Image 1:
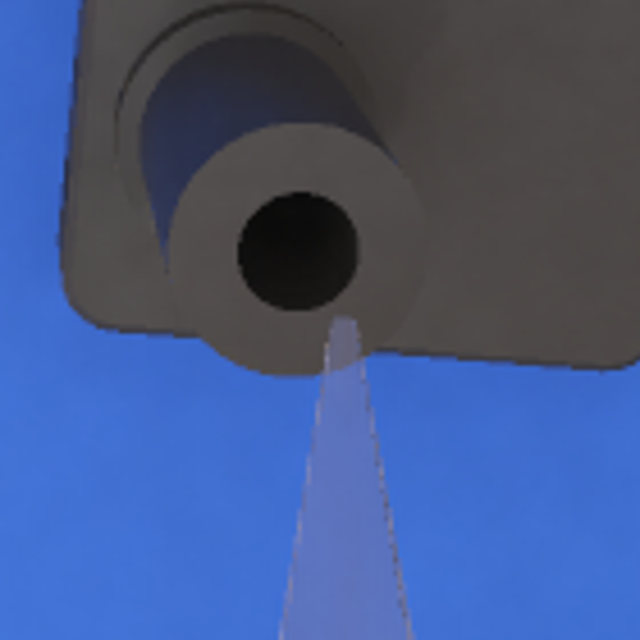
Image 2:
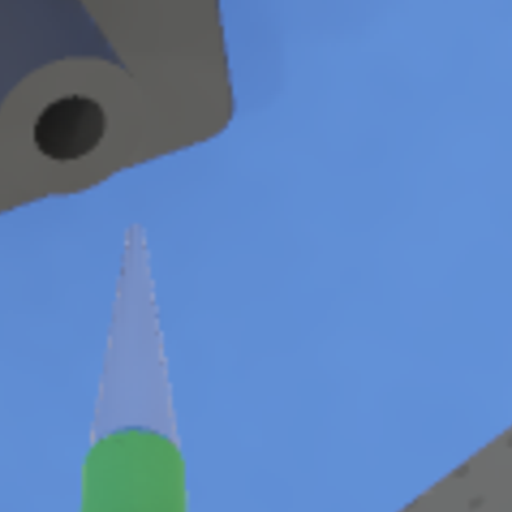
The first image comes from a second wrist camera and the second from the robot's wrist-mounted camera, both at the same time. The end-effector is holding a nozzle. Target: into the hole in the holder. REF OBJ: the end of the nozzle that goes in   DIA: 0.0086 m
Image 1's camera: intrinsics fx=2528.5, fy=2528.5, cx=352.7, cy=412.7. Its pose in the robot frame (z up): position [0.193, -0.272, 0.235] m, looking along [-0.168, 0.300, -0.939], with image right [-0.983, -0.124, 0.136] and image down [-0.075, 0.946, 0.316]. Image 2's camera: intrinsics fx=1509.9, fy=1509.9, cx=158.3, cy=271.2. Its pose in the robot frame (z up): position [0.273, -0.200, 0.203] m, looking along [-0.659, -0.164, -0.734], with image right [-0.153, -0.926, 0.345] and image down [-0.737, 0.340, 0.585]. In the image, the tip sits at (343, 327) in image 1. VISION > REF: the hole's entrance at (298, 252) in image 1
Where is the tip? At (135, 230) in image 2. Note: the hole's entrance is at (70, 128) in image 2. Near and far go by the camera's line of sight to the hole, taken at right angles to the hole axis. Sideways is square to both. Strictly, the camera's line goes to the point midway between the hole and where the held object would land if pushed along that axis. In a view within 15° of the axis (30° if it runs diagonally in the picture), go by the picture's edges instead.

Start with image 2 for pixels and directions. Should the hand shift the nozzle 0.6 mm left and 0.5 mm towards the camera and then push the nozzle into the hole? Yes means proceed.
No. Tilt the nozzle's tail end 17° right and 10° away from the camera, pivoting on its tip. Then make that move, and slide it straight in.
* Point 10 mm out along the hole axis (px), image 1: (315, 288)
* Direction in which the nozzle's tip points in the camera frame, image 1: [-0.01, -0.60, 0.80]
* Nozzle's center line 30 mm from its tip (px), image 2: (134, 414)
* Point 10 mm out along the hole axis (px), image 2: (96, 172)
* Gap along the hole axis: 21.8 mm
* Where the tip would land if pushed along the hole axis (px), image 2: (75, 129)
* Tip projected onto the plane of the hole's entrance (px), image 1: (304, 244)
